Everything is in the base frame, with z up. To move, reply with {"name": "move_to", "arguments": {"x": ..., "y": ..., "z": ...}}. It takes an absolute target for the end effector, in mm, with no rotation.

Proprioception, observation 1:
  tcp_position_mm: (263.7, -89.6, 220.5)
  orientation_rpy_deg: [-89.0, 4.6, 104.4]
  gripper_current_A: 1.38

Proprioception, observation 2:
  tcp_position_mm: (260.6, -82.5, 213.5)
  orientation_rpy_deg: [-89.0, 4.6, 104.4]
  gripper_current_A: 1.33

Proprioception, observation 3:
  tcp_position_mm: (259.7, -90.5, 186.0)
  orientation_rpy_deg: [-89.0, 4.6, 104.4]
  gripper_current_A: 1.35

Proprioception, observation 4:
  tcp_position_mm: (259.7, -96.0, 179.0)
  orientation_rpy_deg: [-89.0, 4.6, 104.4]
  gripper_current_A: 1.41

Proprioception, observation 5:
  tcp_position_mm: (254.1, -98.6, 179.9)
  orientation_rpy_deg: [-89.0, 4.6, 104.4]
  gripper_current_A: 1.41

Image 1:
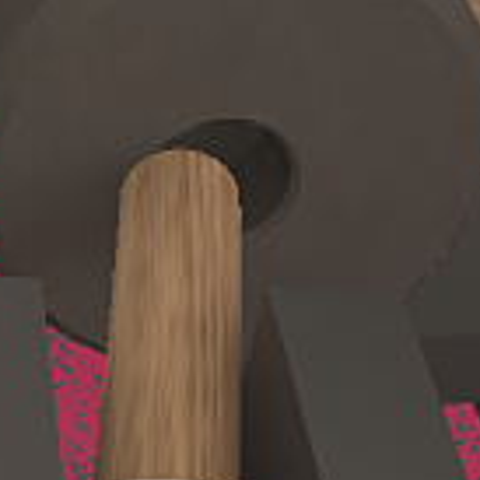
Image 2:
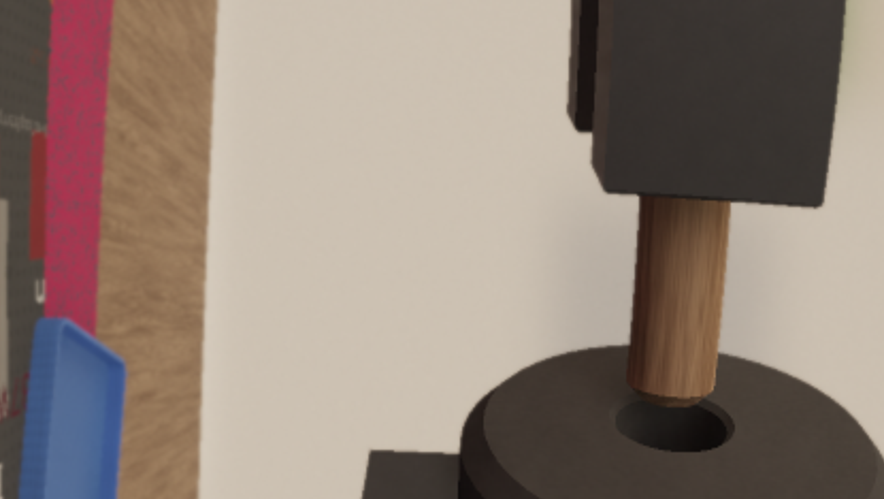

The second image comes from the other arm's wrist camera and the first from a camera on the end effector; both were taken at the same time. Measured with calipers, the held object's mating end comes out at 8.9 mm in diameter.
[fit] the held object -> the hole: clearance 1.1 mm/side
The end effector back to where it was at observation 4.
{"name": "move_to", "arguments": {"x": 259.7, "y": -96.0, "z": 179.0}}
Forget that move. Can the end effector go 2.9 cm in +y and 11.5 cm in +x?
{"name": "move_to", "arguments": {"x": 369.1, "y": -69.6, "z": 179.9}}
